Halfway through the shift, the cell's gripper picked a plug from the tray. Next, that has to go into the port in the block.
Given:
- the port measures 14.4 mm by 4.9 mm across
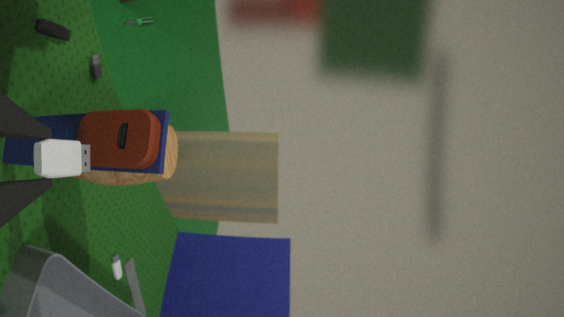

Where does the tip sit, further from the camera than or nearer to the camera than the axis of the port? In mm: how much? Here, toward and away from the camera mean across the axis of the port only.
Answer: further, 3.7 mm
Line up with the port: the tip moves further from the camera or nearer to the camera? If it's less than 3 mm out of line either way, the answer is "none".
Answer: nearer
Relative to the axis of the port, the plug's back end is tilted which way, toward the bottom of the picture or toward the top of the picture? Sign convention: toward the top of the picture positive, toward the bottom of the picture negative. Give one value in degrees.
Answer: -9
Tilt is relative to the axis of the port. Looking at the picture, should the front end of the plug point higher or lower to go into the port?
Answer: lower
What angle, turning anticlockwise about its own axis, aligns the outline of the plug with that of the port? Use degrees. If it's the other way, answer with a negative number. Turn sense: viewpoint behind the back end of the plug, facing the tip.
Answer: -2
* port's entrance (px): [122, 135]
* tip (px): [87, 158]
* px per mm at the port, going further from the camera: 1.3
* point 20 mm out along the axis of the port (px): [103, 127]
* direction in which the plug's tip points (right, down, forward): [0.02, -0.01, 1.00]
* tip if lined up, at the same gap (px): [102, 126]
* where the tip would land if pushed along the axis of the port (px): [108, 163]
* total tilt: 10 deg
